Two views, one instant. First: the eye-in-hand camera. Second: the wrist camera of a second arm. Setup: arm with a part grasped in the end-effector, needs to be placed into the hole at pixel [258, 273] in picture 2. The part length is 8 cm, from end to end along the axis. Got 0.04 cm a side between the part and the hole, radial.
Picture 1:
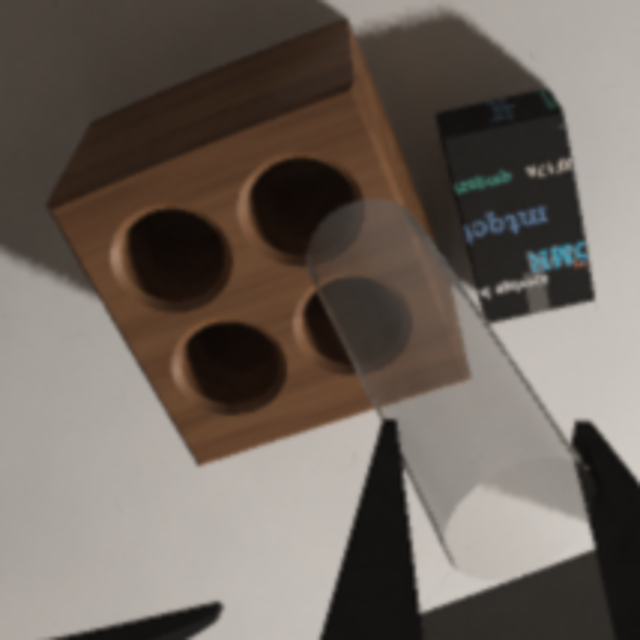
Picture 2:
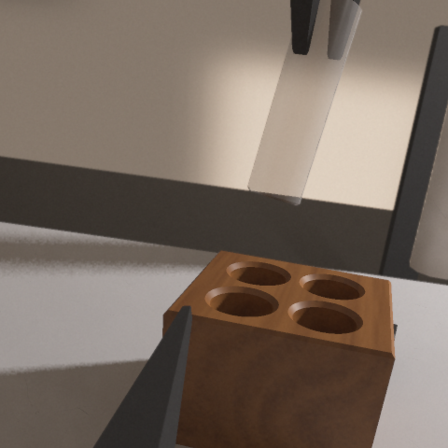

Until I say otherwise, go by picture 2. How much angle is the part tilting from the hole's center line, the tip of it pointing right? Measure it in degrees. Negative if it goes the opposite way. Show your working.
Tip at (272, 197)
50 mm back along its center line: (309, 80)
If it were straight, that would be at (288, 73)
The difference has a component of 21.9 px right
At about 2.43 px/mm, that's 21.9 / 2.43 = 9.0 mm
Its rear end leans asin(9.0 / 50) = 10° that way, so its tip points left
So: -10
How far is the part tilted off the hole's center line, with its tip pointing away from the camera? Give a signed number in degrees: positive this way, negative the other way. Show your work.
If it were straight, the part would be seen about 77° from end-on
It's seen about 88° from end-on
Its rear end leans 88 - 77 = 11° farther from the camera, so its tip points closer to the camera
So: -11
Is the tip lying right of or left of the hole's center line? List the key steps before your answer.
Tip at (272, 197), hole at (258, 273)
Gap along the axis ≈ 30.8 mm
Pushed straight in, it lands at (264, 263)
Its miss has a component of 4.7 px right
Scale that way ≈ 2.18 px/mm
Offset = 4.7 / 2.18 = 2.2 mm
So: right
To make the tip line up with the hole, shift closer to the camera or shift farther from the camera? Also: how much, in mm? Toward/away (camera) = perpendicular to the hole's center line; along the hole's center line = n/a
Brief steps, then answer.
Picture 2: tip at (272, 197), hole at (258, 273)
Picture 1: tip at (364, 250), hole at (301, 211)
Let g be the gap along the axis, d the offset away from picture 2's camera, and s the offset to the right in picture 2
s ≈ 2.1 mm
In picture 2 it looks 33.7 mm out along the axis: 0.94 g + 0.35 d = 33.7
In picture 1 it looks 12.9 mm across the axis (right is positive): 0.84 d + 0.54 s = 12.9
Solving: g = 30.6 mm, d = 14.0 mm
So: 14.0 mm closer
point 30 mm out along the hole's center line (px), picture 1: (299, 271)
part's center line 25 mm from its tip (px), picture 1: (403, 316)
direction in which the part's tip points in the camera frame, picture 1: [-0.25, -0.65, 0.71]
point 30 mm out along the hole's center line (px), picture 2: (266, 206)
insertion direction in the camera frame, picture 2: [-0.11, 0.88, 0.46]
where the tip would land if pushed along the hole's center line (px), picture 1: (359, 190)
